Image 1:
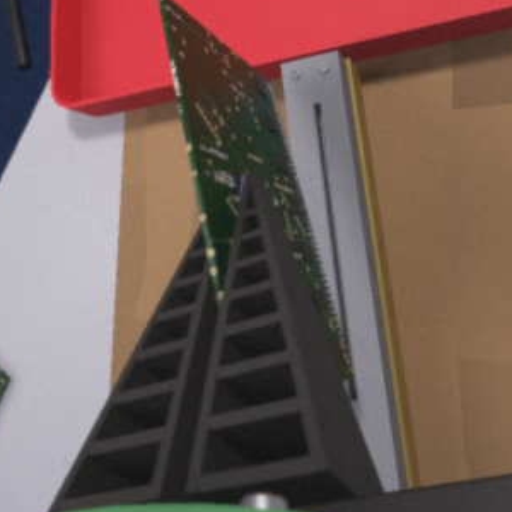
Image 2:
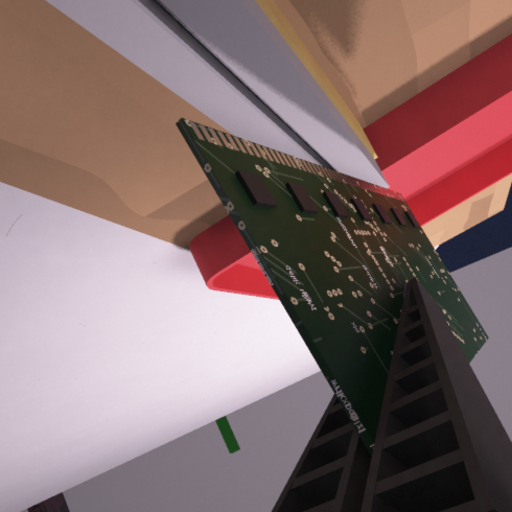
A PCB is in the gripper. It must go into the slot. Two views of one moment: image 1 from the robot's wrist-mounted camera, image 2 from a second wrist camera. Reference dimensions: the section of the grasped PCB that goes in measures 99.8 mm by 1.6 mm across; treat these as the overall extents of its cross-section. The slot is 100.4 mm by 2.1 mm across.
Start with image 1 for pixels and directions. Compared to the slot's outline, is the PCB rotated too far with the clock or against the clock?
against
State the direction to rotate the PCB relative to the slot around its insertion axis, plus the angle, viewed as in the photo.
clockwise, 11°
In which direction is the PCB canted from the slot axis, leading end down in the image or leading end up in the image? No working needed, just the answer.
Down
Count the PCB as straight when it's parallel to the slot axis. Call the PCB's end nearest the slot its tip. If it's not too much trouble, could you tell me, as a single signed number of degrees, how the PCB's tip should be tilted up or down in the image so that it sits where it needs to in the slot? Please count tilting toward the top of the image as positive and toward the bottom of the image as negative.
+5°
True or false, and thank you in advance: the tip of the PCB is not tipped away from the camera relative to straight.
True
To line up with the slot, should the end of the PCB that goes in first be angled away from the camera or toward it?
away
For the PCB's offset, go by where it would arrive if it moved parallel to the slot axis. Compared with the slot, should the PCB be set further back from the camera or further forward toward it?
Further forward
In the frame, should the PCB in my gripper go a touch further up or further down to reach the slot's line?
down
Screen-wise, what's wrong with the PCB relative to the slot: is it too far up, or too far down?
It's too far up on the screen.
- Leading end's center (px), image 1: (305, 211)
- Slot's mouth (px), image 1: (334, 242)
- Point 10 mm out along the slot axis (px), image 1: (326, 243)
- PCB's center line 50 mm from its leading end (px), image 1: (231, 186)
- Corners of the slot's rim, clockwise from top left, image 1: (314, 110), (320, 109), (356, 393), (350, 393)
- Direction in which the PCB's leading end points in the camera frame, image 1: [0.44, 0.25, 0.86]
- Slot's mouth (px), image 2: (278, 121)
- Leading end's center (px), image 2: (333, 172)
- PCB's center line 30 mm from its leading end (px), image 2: (389, 264)
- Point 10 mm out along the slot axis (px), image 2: (294, 154)
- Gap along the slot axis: 13.9 mm
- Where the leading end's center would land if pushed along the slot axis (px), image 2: (312, 131)
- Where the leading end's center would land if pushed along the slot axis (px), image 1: (317, 213)
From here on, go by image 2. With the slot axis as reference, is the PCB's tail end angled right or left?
Right
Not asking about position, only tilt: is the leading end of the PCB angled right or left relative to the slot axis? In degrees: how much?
Left, 4°
